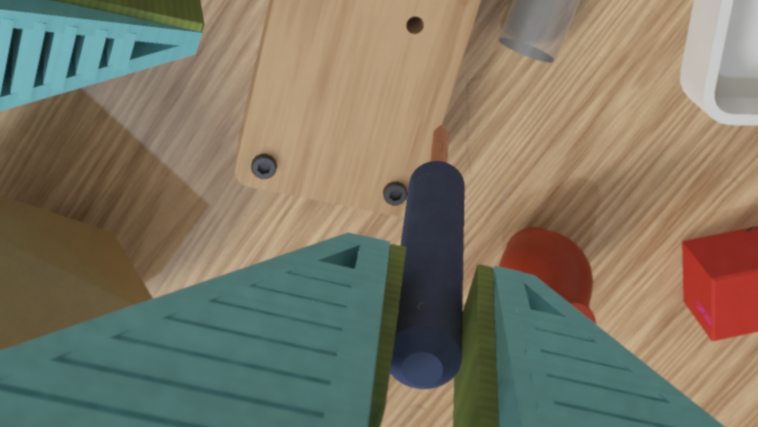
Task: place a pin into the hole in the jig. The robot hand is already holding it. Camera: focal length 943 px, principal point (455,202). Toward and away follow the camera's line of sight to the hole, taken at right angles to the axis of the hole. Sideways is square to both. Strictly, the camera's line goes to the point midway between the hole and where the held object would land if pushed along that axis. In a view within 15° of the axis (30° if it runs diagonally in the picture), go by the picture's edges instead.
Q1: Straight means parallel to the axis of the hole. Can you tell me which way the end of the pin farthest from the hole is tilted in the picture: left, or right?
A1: Left
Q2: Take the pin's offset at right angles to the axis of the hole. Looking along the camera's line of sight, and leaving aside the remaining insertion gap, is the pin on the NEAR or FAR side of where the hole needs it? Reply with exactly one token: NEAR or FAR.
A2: FAR
